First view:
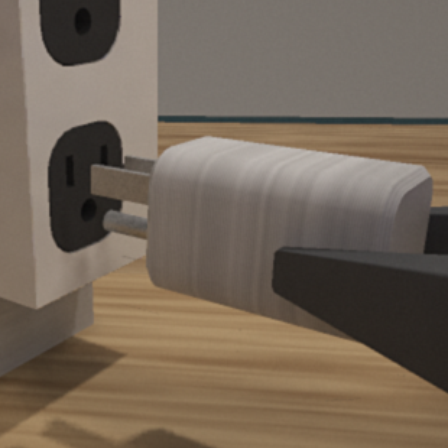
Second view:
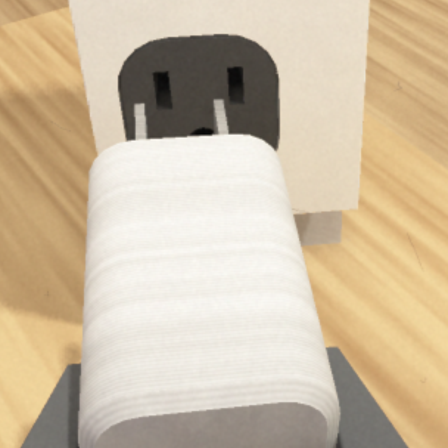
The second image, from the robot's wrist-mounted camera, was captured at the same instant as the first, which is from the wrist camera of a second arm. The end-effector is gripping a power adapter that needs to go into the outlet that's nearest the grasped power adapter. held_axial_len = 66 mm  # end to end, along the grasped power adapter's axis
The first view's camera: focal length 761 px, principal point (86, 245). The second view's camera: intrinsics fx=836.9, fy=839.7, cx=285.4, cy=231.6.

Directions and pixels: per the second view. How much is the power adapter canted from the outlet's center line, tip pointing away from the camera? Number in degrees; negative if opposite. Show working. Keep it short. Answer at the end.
Tip at (181, 142)
50 mm back along its center line: (204, 373)
If it were straight, that would be at (188, 369)
The difference has a component of 5.0 px farther from the camera
At about 5.33 px/mm, that's 5.0 / 5.33 = 0.9 mm
Its tail end leans asin(0.9 / 50) = 1° that way, so its tip points closer to the camera
Final answer: -1
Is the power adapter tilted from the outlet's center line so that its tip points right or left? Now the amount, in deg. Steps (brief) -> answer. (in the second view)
Tip at (181, 142)
50 mm back along its center line: (204, 373)
If it were straight, that would be at (188, 369)
The difference has a component of 15.7 px right
At about 8.1 px/mm, that's 15.7 / 8.1 = 1.9 mm
Its tail end leans asin(1.9 / 50) = 2° that way, so its tip points left
Final answer: 2 degrees left
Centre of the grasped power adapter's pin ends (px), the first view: (108, 195)
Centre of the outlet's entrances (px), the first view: (88, 186)
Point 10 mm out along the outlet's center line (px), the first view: (121, 193)
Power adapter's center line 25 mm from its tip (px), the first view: (205, 215)
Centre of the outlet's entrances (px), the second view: (201, 113)
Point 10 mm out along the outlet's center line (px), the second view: (203, 145)
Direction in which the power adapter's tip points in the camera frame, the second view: [-0.15, -0.65, 0.74]
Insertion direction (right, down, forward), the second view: [-0.11, -0.64, 0.76]
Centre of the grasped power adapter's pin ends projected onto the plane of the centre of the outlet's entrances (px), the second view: (180, 114)
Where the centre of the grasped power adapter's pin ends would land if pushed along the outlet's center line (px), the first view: (78, 189)
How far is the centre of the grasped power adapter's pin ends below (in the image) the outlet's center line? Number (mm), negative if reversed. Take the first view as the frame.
1.0
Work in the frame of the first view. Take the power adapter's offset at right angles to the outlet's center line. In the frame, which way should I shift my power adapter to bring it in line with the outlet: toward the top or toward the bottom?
top
